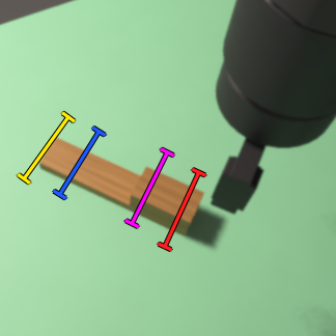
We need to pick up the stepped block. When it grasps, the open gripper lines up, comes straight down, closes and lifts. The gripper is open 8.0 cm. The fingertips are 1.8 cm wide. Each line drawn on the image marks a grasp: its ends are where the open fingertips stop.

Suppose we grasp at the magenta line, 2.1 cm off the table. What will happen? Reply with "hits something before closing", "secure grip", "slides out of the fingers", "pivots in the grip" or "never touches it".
secure grip
